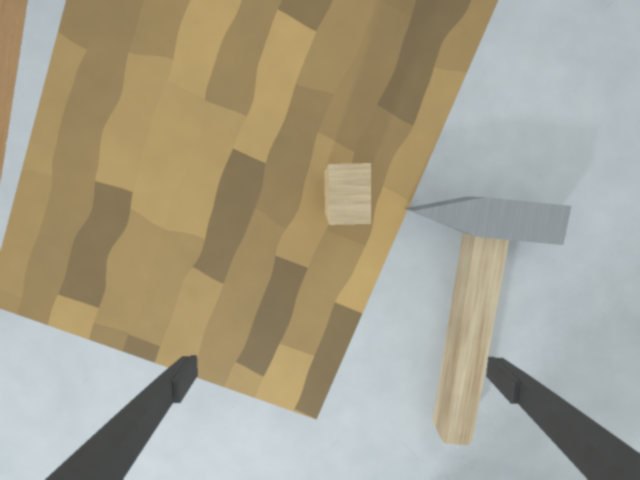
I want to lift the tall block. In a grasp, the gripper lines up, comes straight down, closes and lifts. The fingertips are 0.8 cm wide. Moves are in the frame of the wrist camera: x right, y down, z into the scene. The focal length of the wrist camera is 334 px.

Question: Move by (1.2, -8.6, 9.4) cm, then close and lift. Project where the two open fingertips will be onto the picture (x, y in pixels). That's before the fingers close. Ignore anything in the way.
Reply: (272, 170) and (431, 172)

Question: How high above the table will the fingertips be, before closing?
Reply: 7.6 cm

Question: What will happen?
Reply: It's held firmly, and lifts cleanly.

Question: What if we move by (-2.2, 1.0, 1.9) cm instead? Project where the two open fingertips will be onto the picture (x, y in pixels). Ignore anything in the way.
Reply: (161, 372) and (409, 373)

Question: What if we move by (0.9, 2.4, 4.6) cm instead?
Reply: (250, 379) and (456, 380)
